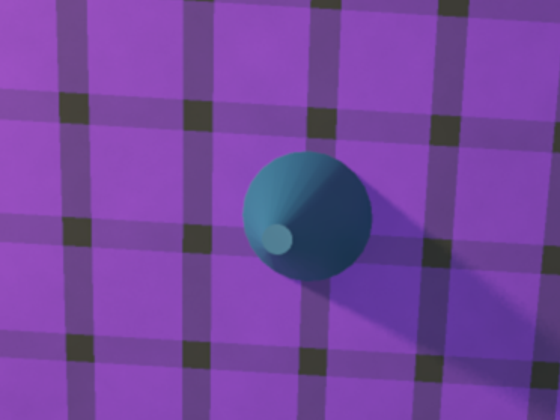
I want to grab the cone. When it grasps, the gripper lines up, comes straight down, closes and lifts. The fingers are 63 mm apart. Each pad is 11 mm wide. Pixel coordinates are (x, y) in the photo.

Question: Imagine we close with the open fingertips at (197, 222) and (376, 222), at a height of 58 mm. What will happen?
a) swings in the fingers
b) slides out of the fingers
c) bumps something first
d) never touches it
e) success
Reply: e
